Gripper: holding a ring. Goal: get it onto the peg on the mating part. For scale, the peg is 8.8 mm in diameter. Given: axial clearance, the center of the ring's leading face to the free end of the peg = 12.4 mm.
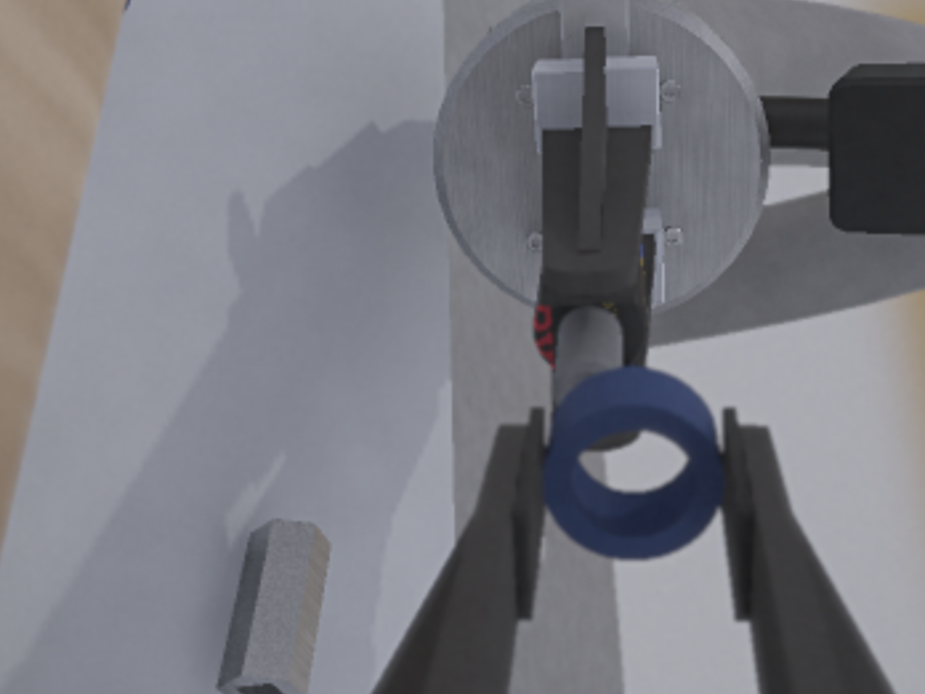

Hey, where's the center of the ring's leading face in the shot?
[633, 441]
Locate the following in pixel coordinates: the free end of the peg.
[587, 396]
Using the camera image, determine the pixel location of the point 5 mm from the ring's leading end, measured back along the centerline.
[633, 464]
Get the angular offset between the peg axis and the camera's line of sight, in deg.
28°
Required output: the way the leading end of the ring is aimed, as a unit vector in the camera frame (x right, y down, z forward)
[0.02, -0.37, 0.93]
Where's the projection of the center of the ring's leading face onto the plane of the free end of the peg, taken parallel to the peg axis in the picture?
[631, 391]
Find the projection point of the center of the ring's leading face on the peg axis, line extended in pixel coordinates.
[585, 446]
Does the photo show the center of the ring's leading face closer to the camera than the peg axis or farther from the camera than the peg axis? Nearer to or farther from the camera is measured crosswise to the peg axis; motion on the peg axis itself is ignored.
closer
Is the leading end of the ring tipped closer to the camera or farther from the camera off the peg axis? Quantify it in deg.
0°
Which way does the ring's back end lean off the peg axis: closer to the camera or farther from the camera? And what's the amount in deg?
0°
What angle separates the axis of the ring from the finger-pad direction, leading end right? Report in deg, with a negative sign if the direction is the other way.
0
